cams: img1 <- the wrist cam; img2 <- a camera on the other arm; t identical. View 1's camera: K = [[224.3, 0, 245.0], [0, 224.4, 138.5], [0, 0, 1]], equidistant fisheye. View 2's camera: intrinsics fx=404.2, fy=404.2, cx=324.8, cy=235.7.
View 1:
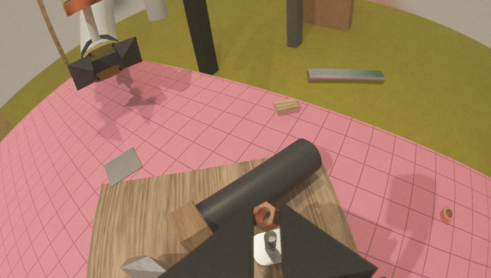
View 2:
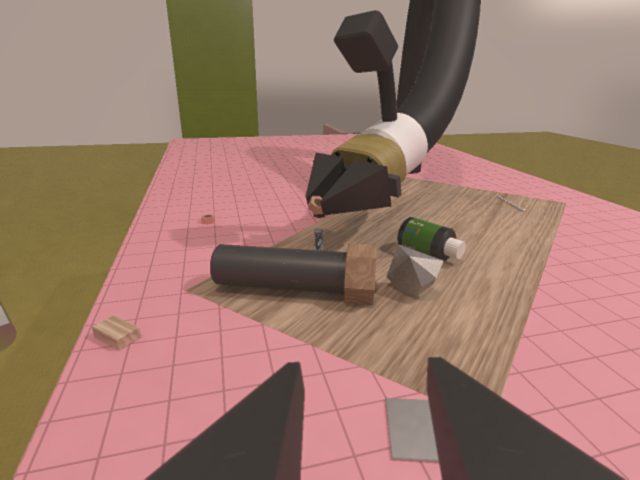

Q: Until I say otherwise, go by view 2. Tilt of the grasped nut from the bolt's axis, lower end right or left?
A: Left

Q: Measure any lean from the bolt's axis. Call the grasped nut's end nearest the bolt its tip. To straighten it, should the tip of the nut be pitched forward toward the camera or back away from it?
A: The tip should be pitched forward toward the camera.

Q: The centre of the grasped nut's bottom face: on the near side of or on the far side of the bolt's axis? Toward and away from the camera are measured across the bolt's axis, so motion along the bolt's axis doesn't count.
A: Near side
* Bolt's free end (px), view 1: [270, 236]
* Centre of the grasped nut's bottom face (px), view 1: [269, 219]
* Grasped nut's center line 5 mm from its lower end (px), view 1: [264, 216]
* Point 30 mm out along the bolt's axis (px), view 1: [270, 217]
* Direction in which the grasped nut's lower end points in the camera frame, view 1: [0.59, 0.55, 0.59]
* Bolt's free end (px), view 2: [318, 229]
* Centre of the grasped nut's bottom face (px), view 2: [315, 208]
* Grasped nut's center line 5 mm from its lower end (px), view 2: [318, 204]
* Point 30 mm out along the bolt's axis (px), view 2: [318, 194]
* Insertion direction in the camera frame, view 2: [-0.01, 0.92, 0.39]
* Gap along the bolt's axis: 19.0 mm
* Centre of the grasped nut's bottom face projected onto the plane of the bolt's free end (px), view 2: [315, 230]
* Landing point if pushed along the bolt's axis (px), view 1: [269, 230]
